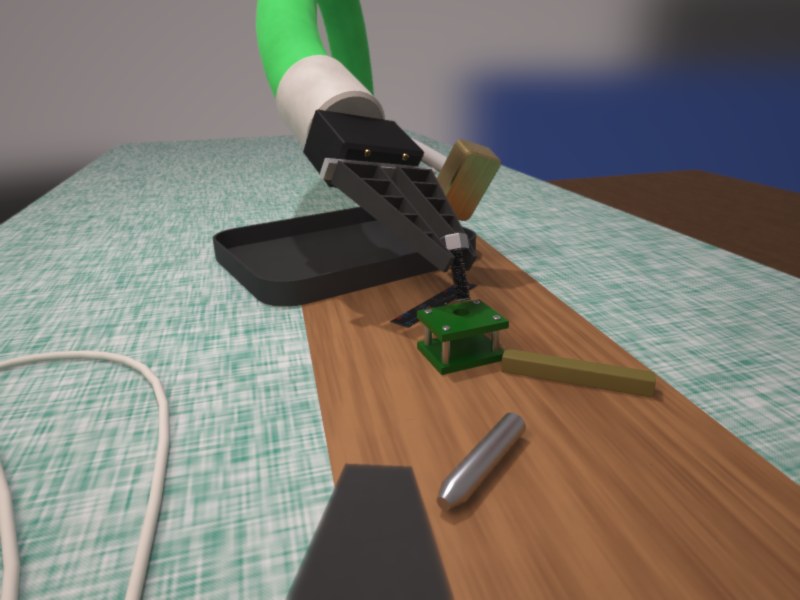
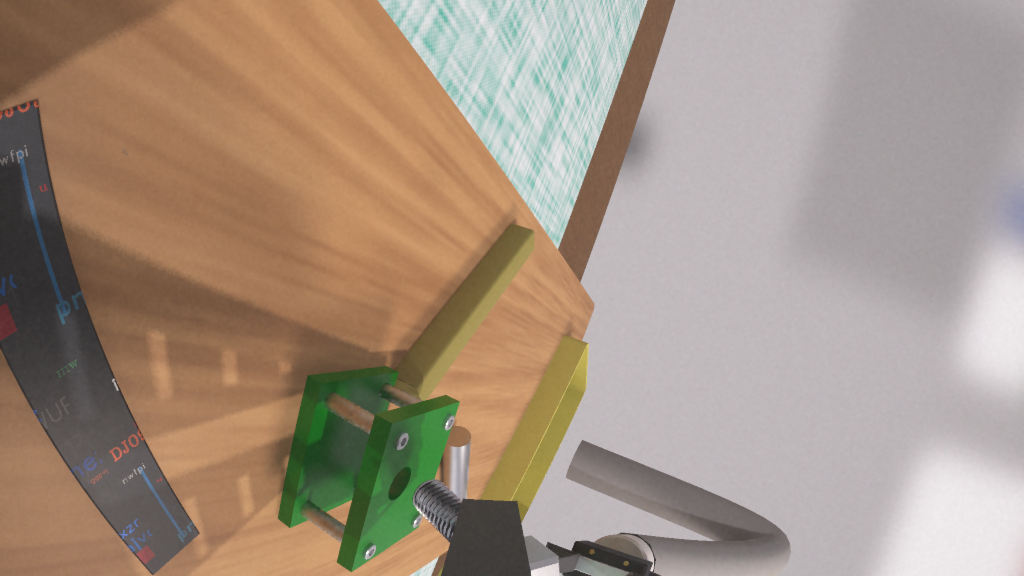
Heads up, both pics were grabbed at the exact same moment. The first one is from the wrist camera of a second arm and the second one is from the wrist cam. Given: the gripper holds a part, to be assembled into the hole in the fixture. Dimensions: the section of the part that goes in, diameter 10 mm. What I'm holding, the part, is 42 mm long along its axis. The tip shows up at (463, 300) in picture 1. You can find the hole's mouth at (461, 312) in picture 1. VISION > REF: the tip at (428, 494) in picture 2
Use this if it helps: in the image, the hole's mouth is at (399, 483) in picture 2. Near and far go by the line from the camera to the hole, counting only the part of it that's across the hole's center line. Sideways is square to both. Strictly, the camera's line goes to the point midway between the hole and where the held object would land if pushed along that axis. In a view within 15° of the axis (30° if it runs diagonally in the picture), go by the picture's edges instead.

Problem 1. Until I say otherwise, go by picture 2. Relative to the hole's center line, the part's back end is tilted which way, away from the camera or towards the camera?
Towards
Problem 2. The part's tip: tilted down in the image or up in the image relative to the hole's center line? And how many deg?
12° up
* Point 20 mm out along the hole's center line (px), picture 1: (462, 283)
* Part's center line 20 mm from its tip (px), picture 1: (458, 269)
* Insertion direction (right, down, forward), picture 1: [0.02, 0.91, 0.40]
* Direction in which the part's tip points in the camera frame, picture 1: [0.16, 0.99, -0.07]
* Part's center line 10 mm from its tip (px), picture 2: (448, 514)
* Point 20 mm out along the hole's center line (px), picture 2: (464, 518)
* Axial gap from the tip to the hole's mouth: 8.3 mm
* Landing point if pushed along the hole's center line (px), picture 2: (401, 479)
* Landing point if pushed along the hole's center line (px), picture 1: (463, 312)
